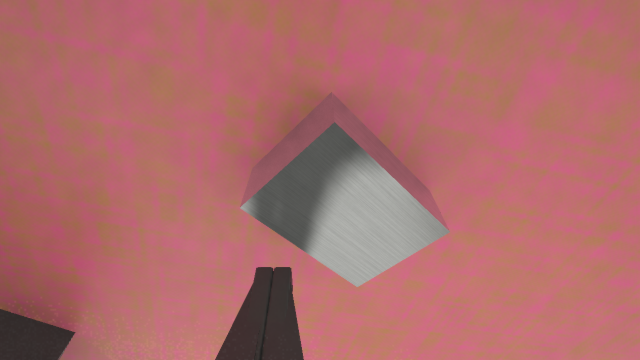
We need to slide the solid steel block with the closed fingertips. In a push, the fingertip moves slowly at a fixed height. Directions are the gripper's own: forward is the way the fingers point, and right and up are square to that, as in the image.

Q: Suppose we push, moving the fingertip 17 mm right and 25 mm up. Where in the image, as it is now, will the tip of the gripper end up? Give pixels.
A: (326, 224)

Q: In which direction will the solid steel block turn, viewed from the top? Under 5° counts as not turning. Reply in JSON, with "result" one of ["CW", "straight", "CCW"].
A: {"result": "straight"}
